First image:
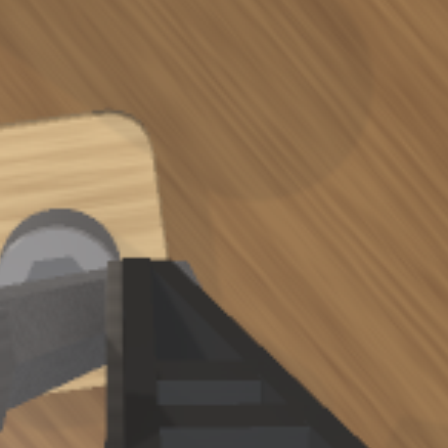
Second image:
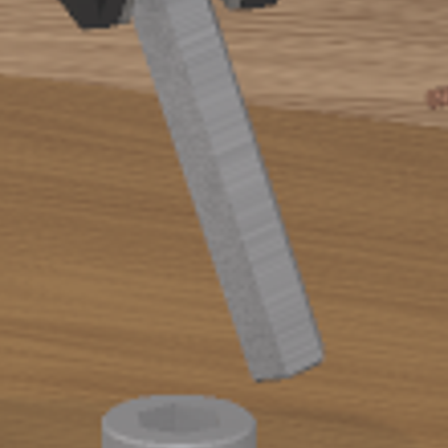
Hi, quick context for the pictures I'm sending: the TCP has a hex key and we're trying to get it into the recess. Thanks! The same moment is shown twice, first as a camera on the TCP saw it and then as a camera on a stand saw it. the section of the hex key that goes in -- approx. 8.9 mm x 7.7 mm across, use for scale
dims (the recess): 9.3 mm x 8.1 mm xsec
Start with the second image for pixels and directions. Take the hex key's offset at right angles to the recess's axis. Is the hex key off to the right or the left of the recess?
It's off to the right.
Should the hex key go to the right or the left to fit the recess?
It should go to the left.
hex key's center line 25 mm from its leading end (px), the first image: (117, 309)
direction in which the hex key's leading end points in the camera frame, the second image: [0.27, 0.92, 0.29]
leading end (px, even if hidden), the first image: (169, 293)
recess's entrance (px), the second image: (178, 418)
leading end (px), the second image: (289, 367)
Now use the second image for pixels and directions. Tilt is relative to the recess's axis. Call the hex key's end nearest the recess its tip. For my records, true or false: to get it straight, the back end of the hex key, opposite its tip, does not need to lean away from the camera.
True
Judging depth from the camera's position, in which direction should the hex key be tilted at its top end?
Toward the camera's position
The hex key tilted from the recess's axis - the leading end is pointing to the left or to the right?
right
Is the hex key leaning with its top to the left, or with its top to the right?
Top to the left
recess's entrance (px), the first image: (57, 291)
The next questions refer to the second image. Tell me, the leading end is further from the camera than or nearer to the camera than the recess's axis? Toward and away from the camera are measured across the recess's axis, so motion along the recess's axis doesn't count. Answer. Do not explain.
further
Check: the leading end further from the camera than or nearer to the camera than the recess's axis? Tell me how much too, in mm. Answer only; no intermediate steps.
further, 6.9 mm
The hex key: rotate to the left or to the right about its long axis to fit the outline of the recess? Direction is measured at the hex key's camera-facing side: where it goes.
right
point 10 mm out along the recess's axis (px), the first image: (54, 313)
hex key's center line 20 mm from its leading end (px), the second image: (231, 190)
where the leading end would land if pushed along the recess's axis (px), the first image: (167, 286)
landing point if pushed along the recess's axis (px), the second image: (289, 397)
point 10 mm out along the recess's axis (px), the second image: (179, 326)
